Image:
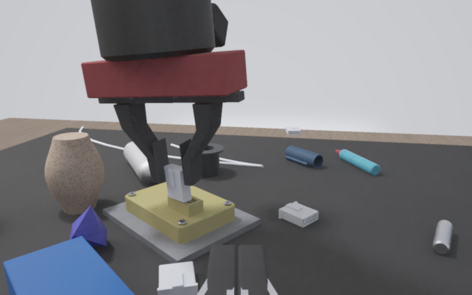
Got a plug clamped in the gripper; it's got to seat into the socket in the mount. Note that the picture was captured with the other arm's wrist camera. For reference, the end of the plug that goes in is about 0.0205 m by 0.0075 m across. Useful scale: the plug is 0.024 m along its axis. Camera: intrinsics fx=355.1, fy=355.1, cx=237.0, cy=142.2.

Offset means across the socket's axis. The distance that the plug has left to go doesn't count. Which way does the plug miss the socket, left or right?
left
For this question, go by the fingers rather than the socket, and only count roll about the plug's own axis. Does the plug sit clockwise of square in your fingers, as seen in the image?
Yes
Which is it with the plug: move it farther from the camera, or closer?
Move it farther from the camera, 2.9 mm.
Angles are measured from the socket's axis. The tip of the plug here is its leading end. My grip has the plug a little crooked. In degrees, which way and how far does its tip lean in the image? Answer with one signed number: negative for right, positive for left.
-5°
